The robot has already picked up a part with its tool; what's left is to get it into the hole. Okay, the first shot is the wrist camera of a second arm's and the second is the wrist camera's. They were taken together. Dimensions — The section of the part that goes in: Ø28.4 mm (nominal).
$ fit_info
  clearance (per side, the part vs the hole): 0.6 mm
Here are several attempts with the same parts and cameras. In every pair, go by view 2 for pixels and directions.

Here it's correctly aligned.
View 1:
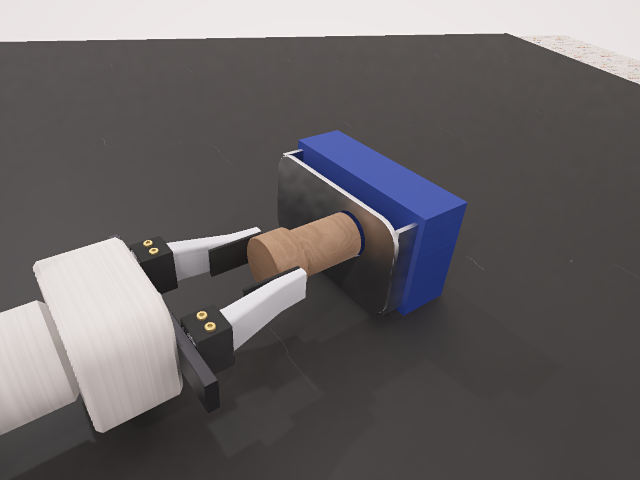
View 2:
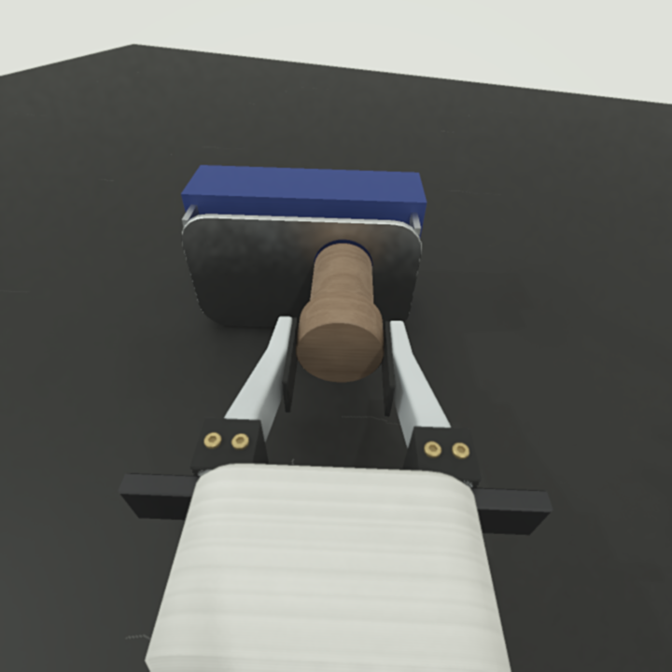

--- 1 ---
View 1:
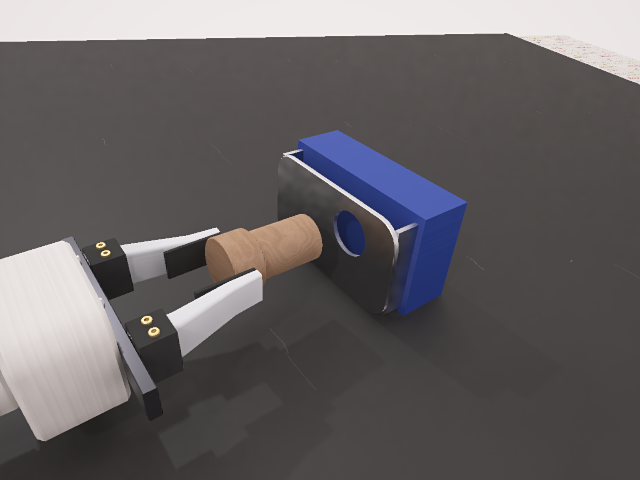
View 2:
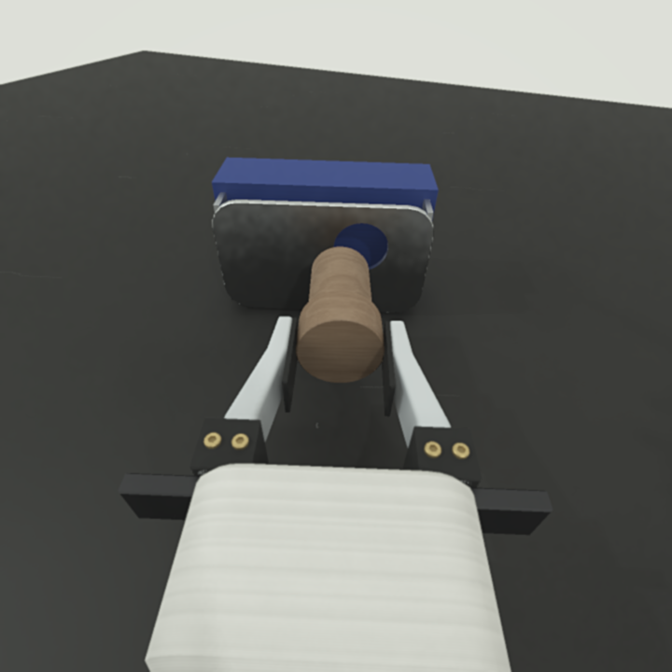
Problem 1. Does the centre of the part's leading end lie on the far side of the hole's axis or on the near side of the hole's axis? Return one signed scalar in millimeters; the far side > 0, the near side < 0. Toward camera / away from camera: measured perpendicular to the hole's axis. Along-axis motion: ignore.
-1
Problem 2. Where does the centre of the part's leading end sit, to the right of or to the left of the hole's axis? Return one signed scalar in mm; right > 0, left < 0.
-11
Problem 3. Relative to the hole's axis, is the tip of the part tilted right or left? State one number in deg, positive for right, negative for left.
-2
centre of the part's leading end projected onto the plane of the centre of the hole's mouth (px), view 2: (341, 247)
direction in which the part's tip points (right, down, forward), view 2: [0.01, -0.66, 0.75]

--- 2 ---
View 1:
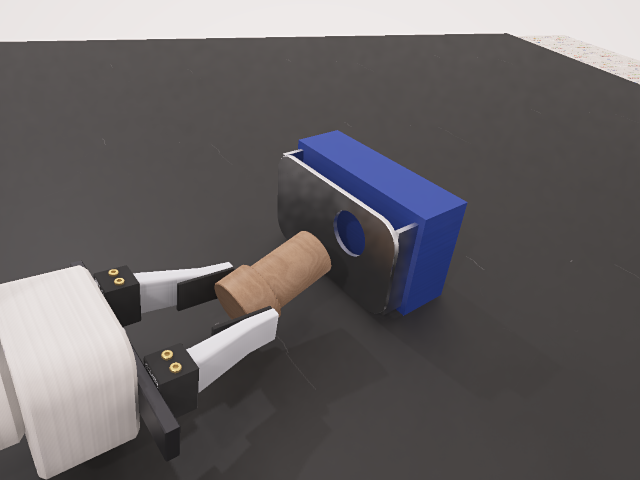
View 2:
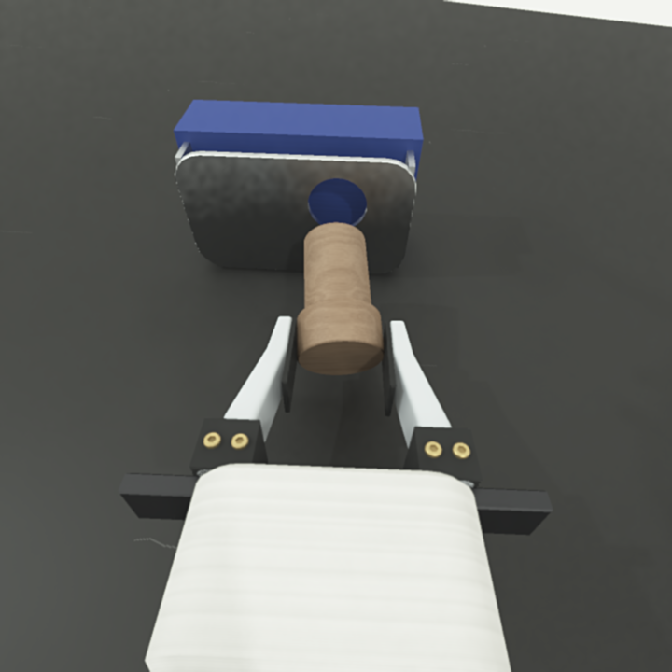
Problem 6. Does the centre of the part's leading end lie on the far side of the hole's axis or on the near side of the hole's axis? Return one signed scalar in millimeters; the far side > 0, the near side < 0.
+3
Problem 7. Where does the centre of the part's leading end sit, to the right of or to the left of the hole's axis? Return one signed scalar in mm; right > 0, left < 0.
0
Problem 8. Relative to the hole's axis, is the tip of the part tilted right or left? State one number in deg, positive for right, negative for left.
-7
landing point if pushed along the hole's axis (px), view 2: (337, 210)
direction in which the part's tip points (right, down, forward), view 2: [-0.05, -0.89, 0.45]

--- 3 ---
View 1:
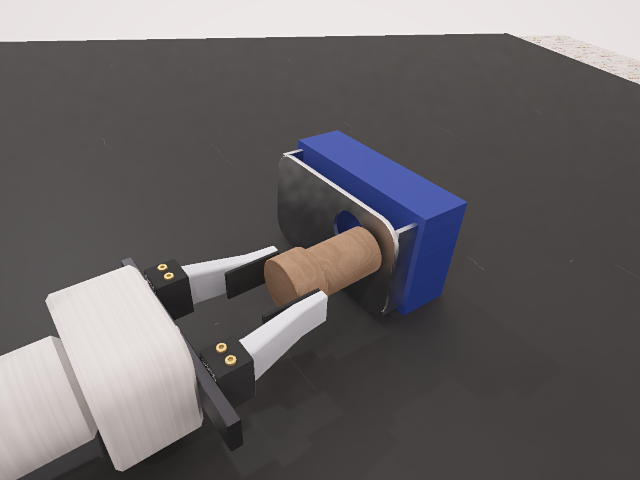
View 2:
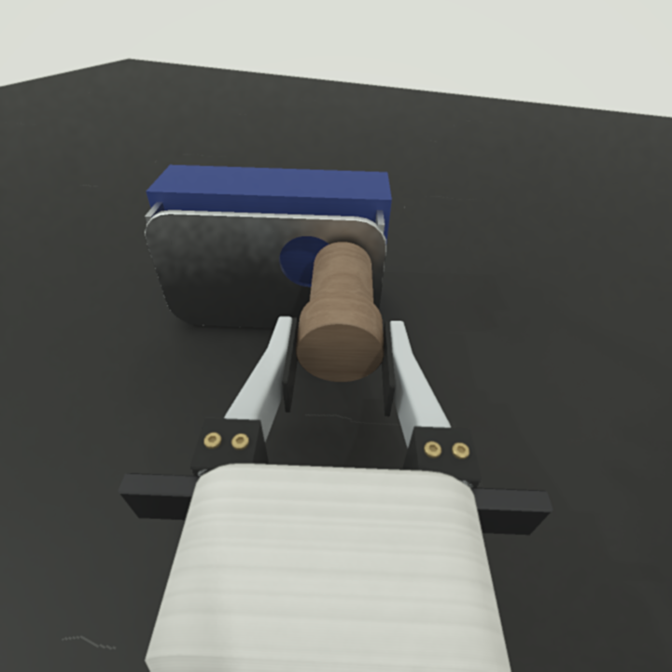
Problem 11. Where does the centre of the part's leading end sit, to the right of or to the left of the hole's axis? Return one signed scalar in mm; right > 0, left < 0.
+17
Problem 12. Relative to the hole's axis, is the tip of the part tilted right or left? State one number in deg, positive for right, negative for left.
0
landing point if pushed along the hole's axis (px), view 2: (342, 264)
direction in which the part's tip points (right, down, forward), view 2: [0.03, -0.71, 0.70]
